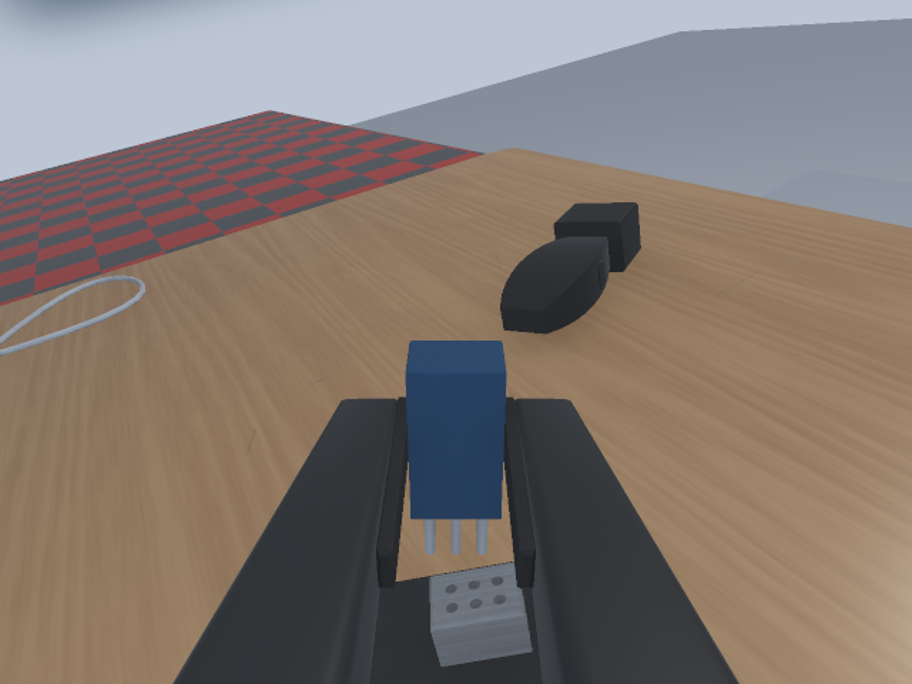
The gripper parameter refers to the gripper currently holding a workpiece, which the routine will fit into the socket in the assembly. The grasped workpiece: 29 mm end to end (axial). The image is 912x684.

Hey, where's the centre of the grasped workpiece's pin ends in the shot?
(455, 541)
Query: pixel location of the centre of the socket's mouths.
(474, 593)
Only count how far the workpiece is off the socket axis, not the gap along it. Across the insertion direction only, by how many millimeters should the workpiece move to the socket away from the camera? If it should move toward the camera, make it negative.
+1.1 mm
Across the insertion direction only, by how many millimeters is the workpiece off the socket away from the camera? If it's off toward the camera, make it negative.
-1.1 mm
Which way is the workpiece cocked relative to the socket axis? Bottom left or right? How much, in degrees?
11° left
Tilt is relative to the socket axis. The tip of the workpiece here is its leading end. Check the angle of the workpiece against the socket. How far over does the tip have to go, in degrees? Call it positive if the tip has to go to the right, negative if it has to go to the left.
+11°
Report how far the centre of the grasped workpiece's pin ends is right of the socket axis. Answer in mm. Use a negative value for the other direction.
-0.8
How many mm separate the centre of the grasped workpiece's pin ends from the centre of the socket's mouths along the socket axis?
11.5 mm
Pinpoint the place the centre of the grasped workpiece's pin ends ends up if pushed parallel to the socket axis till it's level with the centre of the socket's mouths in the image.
(470, 600)
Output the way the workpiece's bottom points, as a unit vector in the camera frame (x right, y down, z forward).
[0.00, 0.89, 0.45]
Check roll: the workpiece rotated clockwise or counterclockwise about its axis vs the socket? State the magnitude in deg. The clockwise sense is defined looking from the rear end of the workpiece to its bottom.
2° clockwise
